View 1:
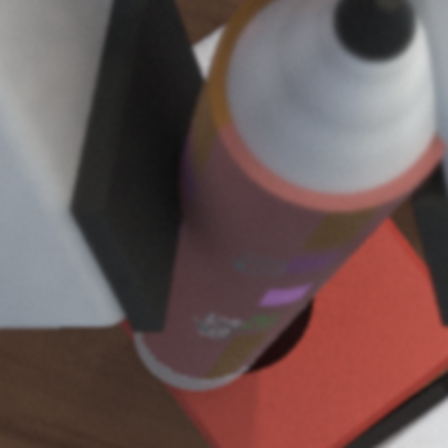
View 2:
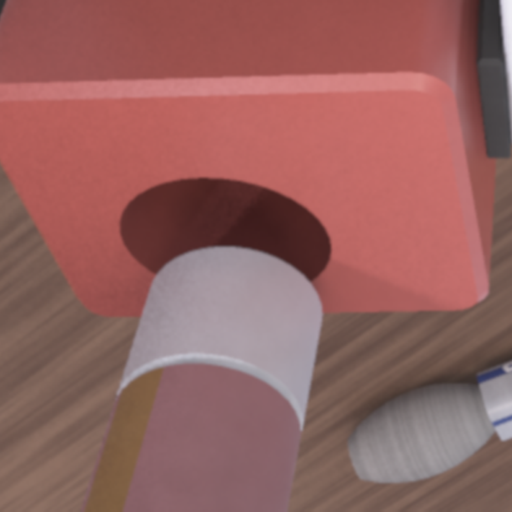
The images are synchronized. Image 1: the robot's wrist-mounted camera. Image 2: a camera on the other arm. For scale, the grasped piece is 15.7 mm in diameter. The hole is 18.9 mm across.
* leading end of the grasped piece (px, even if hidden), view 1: [198, 327]
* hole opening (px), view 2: [226, 240]
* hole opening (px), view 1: [237, 298]
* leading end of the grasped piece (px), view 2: [238, 300]

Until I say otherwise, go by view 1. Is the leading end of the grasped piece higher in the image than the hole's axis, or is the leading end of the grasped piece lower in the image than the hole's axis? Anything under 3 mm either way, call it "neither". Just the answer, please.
lower
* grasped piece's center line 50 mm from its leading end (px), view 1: [234, 264]

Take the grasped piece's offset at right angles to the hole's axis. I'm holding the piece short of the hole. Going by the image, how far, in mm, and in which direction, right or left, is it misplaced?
4.4 mm, left
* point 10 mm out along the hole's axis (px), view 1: [231, 294]
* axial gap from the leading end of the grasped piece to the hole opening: 2.6 mm
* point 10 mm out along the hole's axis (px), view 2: [206, 337]
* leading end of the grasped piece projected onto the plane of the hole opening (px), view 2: [242, 276]
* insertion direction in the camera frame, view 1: [-0.13, 0.14, 0.98]
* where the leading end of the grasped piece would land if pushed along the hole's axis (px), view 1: [200, 327]
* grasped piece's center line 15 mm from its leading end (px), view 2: [205, 433]

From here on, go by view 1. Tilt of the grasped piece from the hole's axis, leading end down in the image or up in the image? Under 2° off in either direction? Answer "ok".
down

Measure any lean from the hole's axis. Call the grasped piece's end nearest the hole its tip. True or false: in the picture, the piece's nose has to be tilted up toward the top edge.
True

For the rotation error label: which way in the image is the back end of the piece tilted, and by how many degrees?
Right, 9°

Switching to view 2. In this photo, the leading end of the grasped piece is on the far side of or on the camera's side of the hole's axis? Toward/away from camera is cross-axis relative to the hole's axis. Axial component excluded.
far side

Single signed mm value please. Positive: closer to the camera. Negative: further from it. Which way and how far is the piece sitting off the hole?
-5.3

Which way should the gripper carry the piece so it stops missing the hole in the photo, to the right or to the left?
It should carry it to the left.

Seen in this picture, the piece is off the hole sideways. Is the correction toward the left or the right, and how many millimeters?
Toward the left, 2.1 mm
